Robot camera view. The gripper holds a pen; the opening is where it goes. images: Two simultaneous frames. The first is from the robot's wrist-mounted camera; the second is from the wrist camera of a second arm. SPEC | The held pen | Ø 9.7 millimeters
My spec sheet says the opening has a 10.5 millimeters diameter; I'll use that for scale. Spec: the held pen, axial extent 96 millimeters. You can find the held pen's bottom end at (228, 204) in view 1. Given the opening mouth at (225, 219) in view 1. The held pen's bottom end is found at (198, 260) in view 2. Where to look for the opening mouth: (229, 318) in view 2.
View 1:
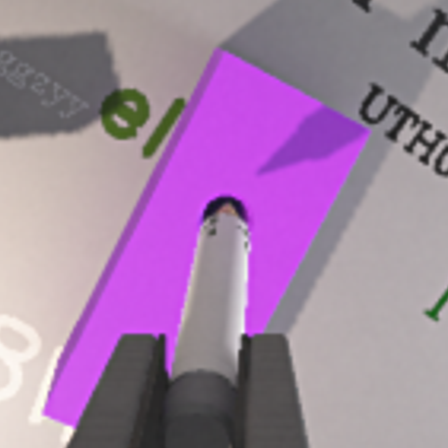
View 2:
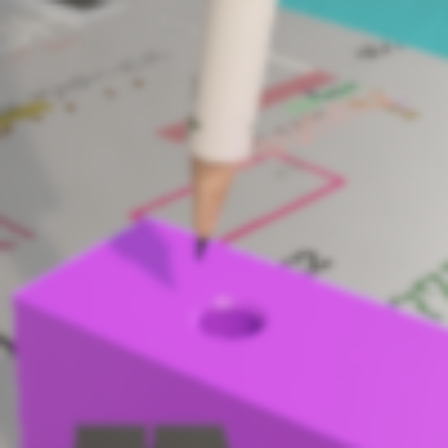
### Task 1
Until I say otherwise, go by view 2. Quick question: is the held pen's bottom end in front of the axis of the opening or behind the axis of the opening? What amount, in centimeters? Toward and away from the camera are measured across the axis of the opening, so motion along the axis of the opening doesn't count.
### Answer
Behind, 0.06 cm

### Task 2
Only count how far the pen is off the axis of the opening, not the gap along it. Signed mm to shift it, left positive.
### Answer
-5.3 mm

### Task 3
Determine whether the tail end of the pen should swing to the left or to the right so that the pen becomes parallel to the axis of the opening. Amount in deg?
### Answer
Left, 6°

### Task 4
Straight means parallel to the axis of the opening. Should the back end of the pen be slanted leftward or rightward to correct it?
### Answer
It should be slanted leftward.

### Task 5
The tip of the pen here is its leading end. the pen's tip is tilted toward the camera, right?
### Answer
no

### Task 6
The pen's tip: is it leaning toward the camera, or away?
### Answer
away
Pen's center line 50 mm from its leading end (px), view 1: (216, 294)
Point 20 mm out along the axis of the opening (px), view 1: (232, 238)
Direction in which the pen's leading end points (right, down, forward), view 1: [0.00, -0.36, 0.93]
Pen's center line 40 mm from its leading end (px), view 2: (234, 34)
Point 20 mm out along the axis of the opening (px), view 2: (234, 208)
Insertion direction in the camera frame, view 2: [-0.01, 0.89, 0.46]
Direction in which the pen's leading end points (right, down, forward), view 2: [-0.11, 0.82, 0.57]
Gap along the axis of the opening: 1.03 cm
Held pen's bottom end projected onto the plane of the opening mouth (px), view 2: (196, 315)
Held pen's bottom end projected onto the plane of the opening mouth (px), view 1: (225, 195)
